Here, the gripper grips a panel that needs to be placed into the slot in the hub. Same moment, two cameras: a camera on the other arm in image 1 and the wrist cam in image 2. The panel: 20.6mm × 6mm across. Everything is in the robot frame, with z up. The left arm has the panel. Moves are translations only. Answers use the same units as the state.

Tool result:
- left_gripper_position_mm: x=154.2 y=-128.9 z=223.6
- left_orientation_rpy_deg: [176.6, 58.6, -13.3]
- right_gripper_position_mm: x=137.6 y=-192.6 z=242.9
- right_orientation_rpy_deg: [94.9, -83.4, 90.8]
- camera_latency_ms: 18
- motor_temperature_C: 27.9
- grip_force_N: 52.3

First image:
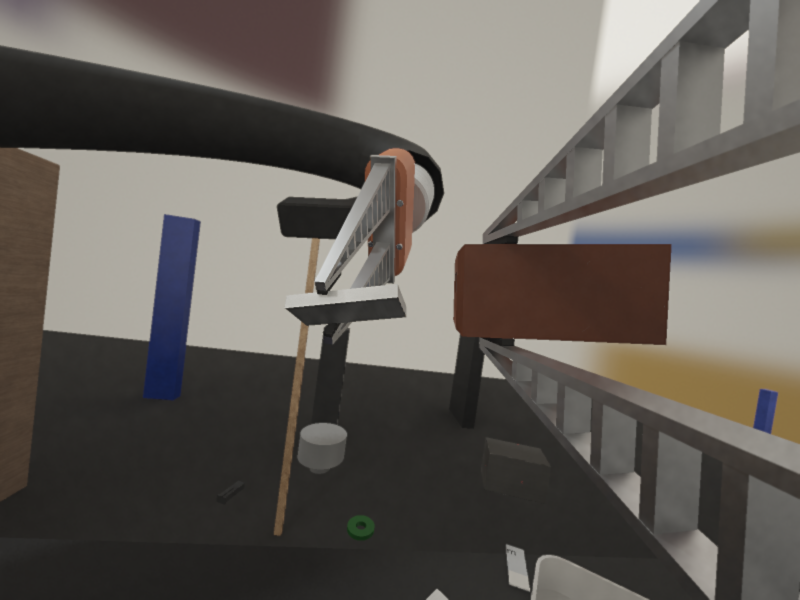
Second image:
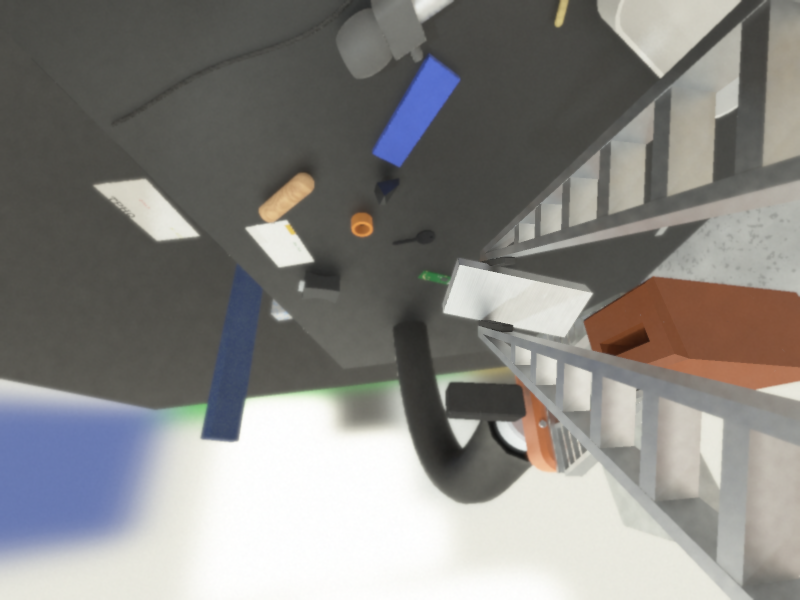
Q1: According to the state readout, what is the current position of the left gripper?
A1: x=154.2 y=-128.9 z=223.6
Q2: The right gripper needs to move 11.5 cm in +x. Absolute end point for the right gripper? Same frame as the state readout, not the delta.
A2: x=252.6 y=-192.6 z=242.9
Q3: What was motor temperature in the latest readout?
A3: 27.9 C
